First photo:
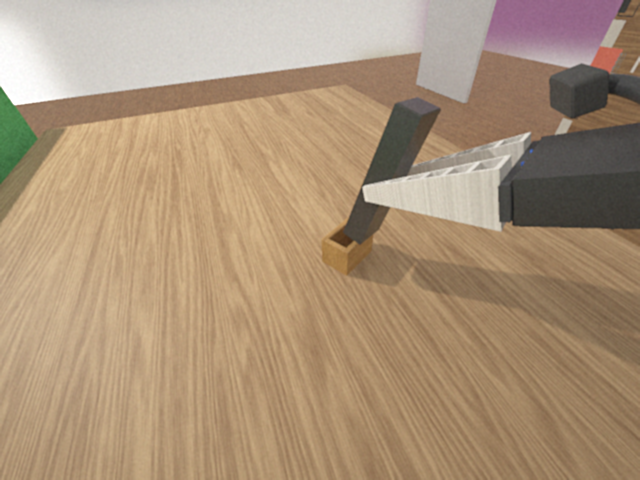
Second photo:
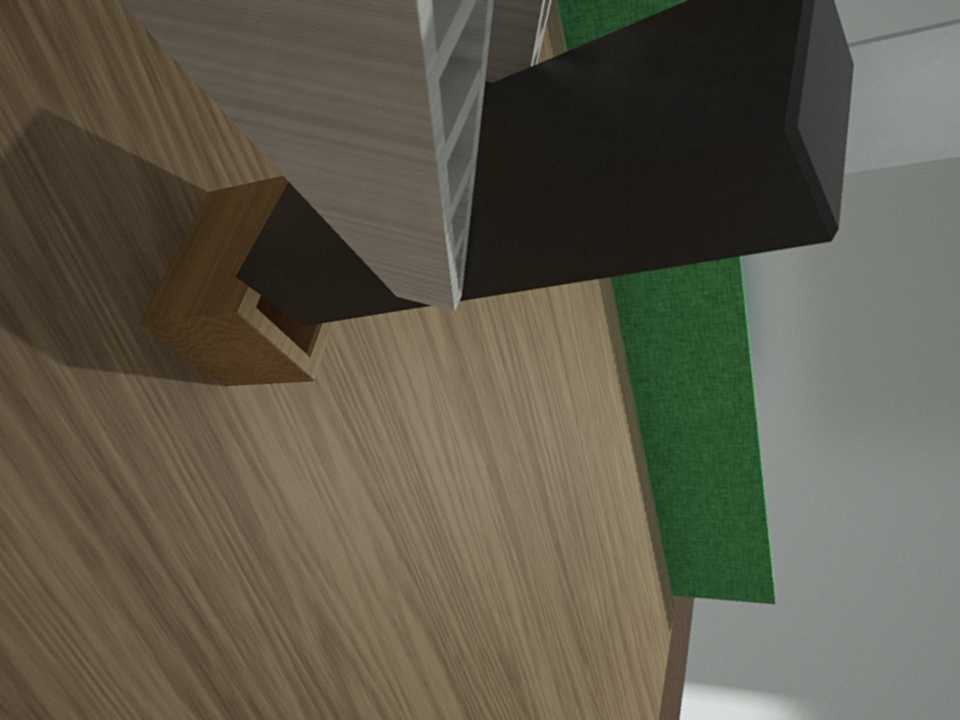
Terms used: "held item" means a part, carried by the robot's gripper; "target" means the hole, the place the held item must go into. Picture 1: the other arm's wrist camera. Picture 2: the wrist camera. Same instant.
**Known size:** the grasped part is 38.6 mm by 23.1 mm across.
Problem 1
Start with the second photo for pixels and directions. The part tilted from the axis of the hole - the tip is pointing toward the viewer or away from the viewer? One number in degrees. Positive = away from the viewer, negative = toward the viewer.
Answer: +15
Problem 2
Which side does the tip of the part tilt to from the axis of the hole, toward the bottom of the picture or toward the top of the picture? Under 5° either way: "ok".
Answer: ok
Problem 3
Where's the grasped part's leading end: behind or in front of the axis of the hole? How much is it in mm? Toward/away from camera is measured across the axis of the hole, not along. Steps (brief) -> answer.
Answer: The second photo: tip at (298, 246), hole at (306, 277)
The first photo: tip at (360, 231), hole at (348, 233)
Let g be the gap along the axis, d the offset away from the second photo's camera, and s the offset downward in the second photo
s ≈ -9.1 mm
In the second photo it looks -0.7 mm out along the axis: 0.78 g + 0.62 d + 0.02 s = -0.7
In the first photo it looks 13.7 mm across the axis (right is positive): -0.98 d - 0.17 s = 13.7
Solving: g = 9.2 mm, d = -12.4 mm
=> 12.4 mm in front
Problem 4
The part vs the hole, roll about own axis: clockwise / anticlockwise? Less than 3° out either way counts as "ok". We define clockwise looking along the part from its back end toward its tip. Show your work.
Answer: Across its tip, its midline runs from (269, 222) to (325, 268)
Matched to the hole, that would run from (269, 222) to (325, 268)
So it's rolled about 0°
=> ok
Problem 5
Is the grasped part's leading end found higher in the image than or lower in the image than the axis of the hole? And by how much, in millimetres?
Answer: 9.1 mm higher
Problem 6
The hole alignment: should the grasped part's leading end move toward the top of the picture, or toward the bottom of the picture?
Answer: down
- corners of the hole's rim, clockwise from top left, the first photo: (328, 238), (349, 220), (366, 228), (346, 247)
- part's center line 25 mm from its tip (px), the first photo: (369, 214)
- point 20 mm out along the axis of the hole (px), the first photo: (348, 219)
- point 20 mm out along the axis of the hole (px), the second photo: (361, 269)
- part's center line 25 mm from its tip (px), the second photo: (355, 229)
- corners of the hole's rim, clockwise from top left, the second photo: (303, 201), (346, 252), (309, 353), (258, 306)
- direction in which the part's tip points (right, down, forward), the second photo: [-0.76, 0.07, 0.65]
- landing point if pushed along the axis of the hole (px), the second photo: (272, 250)
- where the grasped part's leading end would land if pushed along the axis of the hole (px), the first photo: (360, 238)
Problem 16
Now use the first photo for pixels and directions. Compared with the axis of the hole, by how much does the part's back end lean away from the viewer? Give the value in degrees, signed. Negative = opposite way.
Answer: -1
